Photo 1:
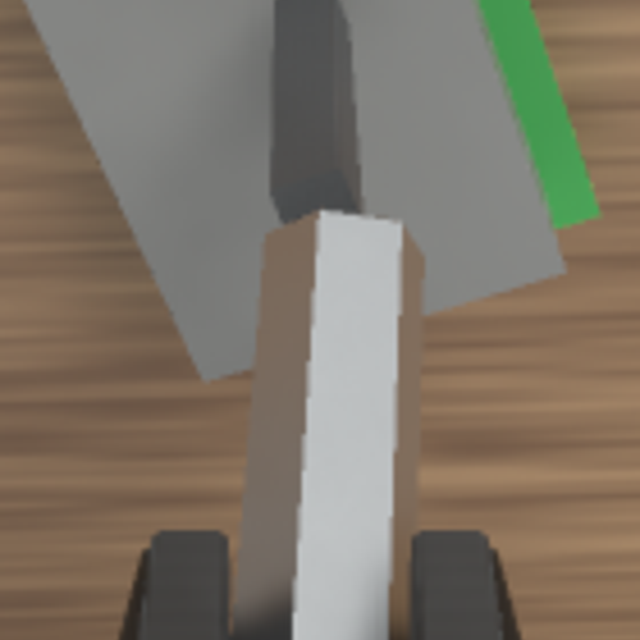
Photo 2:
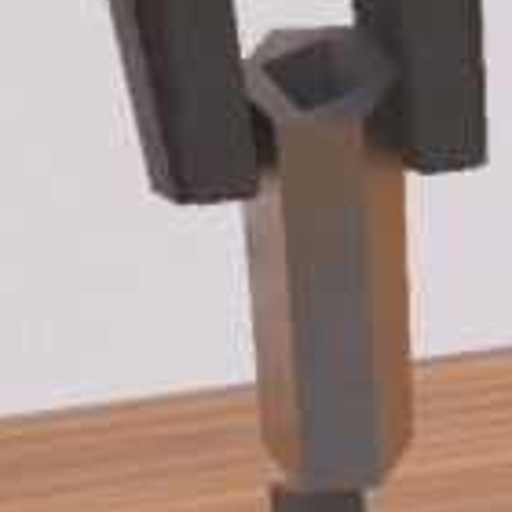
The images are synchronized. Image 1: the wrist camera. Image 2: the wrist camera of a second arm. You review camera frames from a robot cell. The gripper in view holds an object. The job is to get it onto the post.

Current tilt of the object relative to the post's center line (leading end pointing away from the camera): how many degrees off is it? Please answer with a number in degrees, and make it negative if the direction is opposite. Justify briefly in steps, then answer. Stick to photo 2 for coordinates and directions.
If it were straight, the object would be seen about 77° from end-on
It's seen about 44° from end-on
Its rear end leans 77 - 44 = 33° nearer to the camera, so its leading end points further from the camera
Final answer: 33
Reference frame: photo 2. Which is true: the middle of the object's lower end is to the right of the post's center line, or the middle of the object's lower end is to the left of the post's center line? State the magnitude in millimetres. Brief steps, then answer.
Leading end at (338, 445), post at (315, 482)
Gap along the axis ≈ 3.3 mm
Pushed straight on, it lands at (342, 481)
Its miss has a component of 27.0 px to the right
Scale that way ≈ 11.37 px/mm
Offset = 27.0 / 11.37 = 2.4 mm
Final answer: 2.4 mm right
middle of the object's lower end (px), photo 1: (345, 242)
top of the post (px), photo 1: (317, 210)
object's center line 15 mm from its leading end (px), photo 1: (335, 422)
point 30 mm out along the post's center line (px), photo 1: (323, 445)
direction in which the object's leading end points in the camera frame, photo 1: [0.06, -0.84, 0.54]
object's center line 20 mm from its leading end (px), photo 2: (328, 278)
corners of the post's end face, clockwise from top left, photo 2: (266, 484), (327, 469), (364, 480), (303, 495)
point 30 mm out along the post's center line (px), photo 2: (278, 143)
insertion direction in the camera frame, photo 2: [0.07, 0.95, 0.30]
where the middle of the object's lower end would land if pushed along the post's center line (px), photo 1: (344, 221)
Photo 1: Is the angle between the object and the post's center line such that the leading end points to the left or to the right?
right
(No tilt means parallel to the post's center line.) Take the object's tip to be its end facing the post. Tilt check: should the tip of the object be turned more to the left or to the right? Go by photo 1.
left
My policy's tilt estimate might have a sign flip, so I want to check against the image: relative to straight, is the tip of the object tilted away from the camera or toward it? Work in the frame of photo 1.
The tip is tilted toward the camera.
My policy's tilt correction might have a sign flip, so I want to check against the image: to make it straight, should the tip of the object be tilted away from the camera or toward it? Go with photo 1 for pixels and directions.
The tip should be tilted away from the camera.
